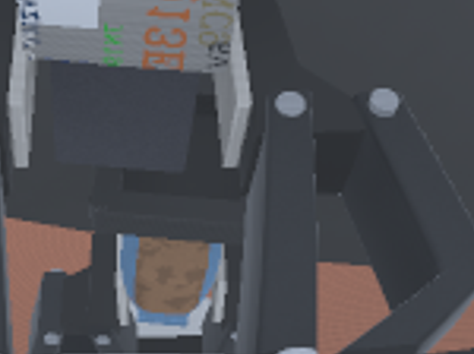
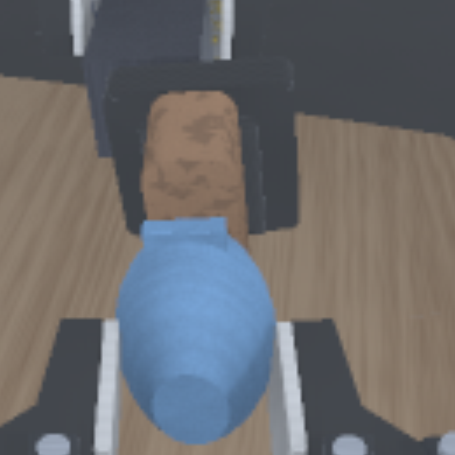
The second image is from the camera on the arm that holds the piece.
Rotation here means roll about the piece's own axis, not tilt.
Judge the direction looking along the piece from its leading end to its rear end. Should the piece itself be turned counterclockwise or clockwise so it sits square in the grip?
Counterclockwise
